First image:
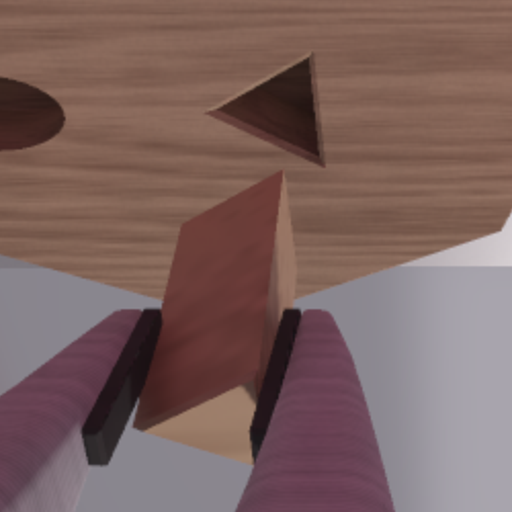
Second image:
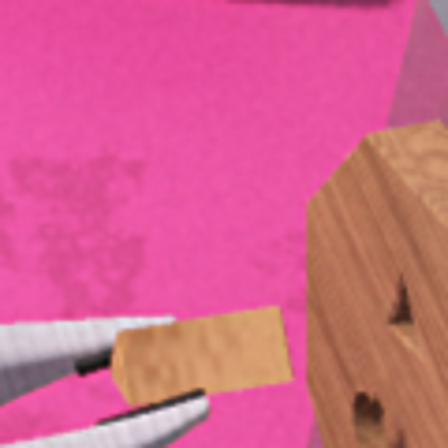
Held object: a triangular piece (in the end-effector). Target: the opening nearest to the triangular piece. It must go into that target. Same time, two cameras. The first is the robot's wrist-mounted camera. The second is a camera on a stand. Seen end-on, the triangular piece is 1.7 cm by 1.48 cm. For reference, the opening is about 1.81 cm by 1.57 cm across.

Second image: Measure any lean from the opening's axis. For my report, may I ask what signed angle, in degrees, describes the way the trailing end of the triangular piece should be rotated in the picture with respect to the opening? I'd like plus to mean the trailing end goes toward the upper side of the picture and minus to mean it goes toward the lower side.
-2°
